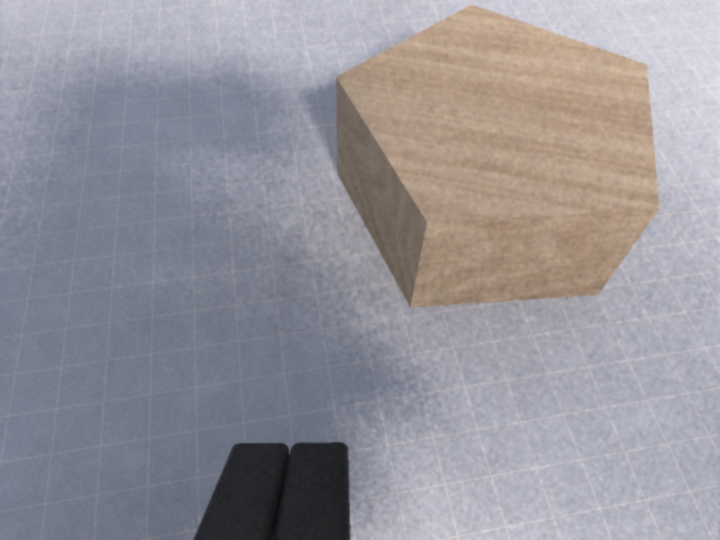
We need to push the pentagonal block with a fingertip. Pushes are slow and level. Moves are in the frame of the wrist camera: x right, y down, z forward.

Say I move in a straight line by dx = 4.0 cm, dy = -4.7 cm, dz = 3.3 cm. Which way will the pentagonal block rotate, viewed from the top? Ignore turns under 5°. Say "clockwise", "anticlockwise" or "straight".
straight

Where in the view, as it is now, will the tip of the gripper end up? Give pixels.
[467, 240]

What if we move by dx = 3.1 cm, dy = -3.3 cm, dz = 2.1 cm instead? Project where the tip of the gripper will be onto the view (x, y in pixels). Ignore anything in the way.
[435, 299]

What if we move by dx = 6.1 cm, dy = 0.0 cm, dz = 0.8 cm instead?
[589, 461]
